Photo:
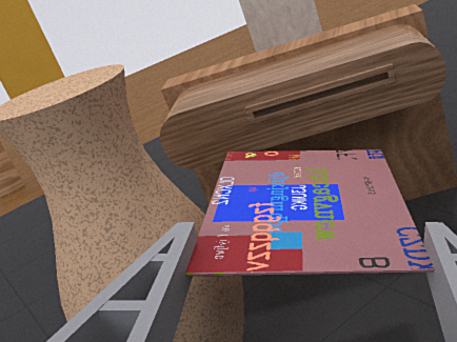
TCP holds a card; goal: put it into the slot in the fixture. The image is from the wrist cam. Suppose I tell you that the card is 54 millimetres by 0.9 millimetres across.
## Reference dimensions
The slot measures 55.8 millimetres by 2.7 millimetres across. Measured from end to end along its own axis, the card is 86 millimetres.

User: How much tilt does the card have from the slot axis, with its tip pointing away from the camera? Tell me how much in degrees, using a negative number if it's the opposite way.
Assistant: 4
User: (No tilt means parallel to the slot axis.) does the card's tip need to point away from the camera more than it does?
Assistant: no
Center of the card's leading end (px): (304, 151)
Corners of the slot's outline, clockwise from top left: (252, 111), (387, 71), (389, 78), (254, 117)
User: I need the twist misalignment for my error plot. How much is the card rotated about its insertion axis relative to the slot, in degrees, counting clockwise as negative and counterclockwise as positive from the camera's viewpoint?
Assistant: -16°
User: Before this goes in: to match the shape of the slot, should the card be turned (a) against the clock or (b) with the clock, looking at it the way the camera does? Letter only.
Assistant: a
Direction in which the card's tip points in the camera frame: [-0.03, -0.35, 0.94]
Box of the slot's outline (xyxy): [252, 71, 389, 117]
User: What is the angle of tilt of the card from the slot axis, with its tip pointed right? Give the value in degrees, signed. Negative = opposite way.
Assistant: 0
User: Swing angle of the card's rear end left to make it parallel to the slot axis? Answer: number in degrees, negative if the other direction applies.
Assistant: 0
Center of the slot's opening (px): (320, 95)
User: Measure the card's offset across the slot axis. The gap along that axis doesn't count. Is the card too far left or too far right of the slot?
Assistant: left
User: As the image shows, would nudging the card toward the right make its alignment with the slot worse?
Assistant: No
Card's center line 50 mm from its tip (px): (307, 207)
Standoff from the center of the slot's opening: 33 mm
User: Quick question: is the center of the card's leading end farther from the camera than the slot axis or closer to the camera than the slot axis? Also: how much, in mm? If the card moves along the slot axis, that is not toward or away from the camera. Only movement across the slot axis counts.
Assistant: Farther, 10 mm
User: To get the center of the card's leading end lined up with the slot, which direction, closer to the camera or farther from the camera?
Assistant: Closer
